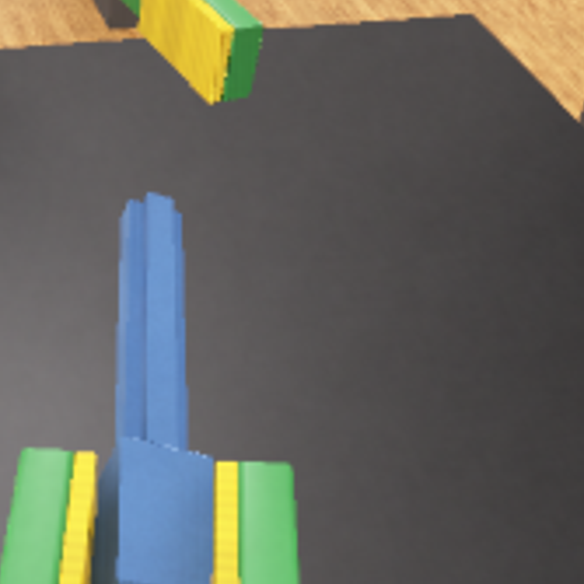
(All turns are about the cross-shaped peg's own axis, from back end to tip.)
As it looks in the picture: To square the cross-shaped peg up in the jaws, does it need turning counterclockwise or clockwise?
counterclockwise
